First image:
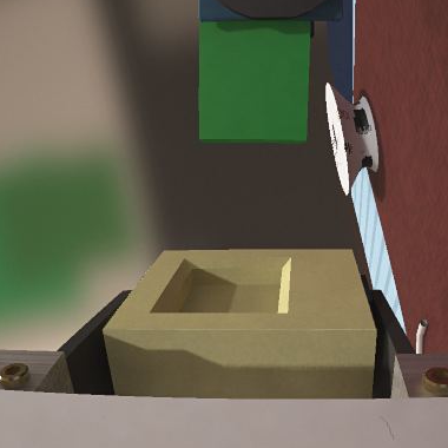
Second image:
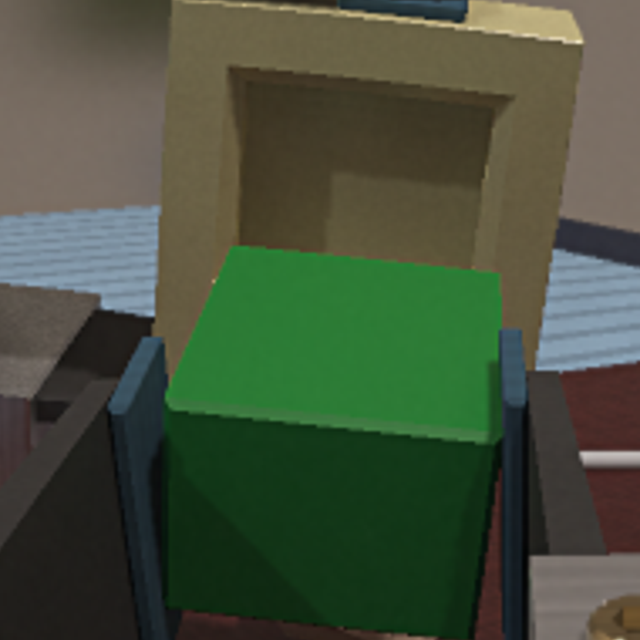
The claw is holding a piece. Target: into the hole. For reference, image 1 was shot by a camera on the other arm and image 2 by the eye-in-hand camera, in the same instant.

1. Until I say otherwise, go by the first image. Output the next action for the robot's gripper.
Shift the piece 0.0069 m to the left and 0.0015 m toward the viewer. Then guide it straight in.
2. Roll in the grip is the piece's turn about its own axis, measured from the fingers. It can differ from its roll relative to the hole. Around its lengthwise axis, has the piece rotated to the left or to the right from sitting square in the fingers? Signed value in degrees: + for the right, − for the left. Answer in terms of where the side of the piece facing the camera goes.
-7
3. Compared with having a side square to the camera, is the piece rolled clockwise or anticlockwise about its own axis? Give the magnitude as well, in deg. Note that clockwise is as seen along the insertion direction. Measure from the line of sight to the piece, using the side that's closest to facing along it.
Clockwise, 4°
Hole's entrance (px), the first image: (228, 281)
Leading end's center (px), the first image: (257, 136)
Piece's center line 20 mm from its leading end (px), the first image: (259, 34)
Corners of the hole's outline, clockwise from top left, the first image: (191, 260), (282, 259), (277, 308), (162, 308)
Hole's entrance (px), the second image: (359, 190)
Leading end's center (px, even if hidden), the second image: (357, 347)
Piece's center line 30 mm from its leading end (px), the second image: (327, 507)
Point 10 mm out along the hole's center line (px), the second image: (353, 216)
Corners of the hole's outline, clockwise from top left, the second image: (243, 84), (495, 111), (471, 293), (230, 267)
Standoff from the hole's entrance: 0.0295 m
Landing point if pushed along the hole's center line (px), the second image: (374, 248)
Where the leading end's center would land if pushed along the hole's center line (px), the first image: (261, 277)
